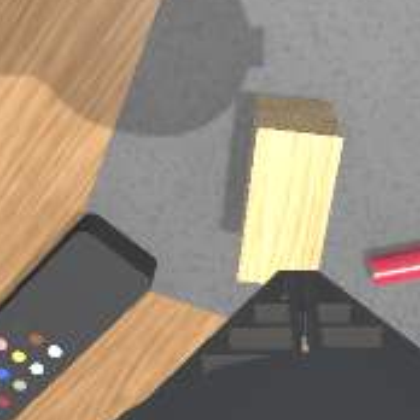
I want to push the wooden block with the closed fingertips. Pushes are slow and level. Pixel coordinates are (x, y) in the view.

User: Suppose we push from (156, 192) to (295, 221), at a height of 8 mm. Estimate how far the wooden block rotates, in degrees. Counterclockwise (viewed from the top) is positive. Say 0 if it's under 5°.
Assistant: 56
